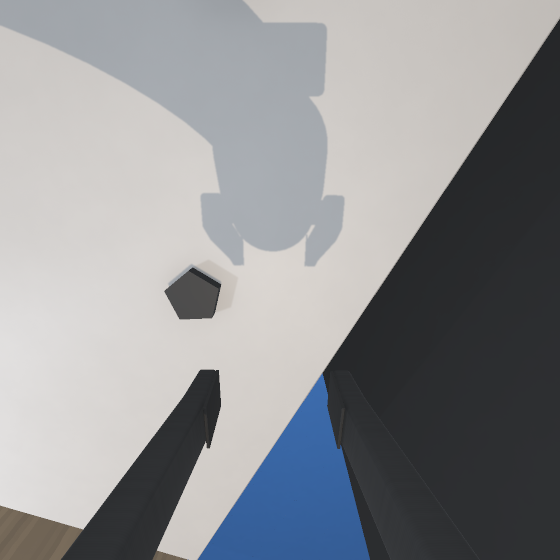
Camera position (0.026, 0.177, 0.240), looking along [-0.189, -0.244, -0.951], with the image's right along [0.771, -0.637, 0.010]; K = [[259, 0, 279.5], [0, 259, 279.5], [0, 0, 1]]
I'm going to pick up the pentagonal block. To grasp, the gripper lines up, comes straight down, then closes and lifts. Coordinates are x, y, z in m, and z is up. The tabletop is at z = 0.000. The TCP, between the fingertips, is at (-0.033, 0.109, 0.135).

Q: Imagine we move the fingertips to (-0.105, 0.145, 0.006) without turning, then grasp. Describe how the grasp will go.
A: It's held firmly, and lifts cleanly.
